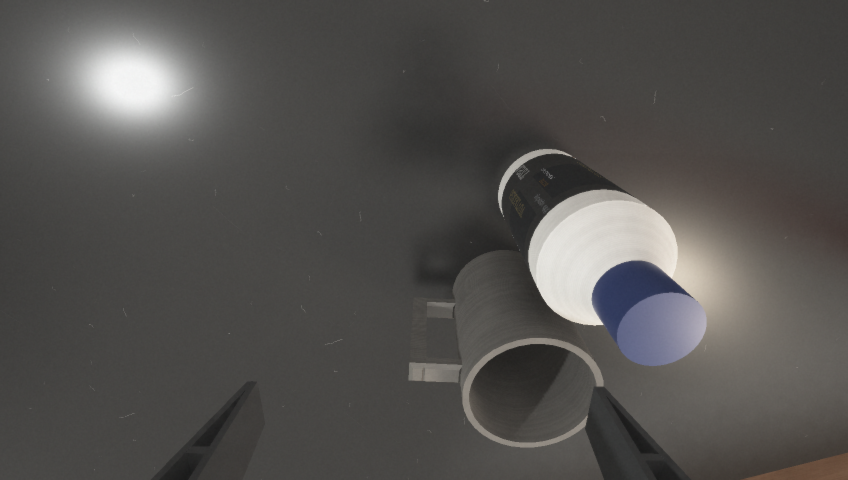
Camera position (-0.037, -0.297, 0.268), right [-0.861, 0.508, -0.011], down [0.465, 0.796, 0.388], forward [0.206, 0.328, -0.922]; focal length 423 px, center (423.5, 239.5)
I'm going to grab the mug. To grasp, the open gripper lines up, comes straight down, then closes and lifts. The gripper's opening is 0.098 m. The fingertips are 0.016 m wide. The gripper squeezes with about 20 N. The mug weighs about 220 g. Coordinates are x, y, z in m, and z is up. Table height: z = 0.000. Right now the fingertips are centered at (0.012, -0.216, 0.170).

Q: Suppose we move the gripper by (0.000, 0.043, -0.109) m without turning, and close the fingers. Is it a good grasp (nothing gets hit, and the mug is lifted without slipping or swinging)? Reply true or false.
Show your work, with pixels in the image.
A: Open fingertips: (378, 311) and (551, 313)
Their height above the table: 0.062 m
Way in: a finger hits the mug at (574, 352).
Answer: false

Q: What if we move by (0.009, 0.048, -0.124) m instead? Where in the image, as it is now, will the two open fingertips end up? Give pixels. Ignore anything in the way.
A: (373, 310) and (533, 312)

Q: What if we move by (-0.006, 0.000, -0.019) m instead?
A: (294, 355) and (585, 359)
